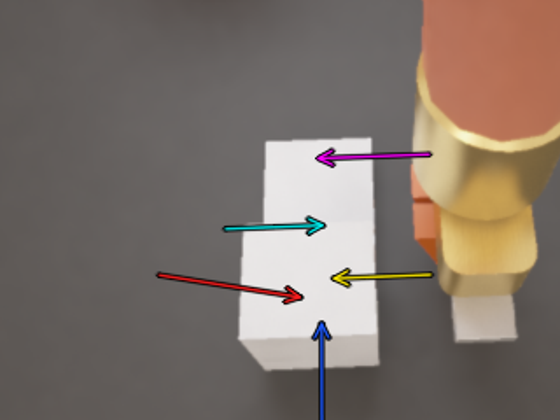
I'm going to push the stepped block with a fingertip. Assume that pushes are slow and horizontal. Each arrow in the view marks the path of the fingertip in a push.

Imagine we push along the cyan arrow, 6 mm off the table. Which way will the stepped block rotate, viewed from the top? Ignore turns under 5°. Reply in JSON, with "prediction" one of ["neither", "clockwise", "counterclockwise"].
{"prediction": "clockwise"}
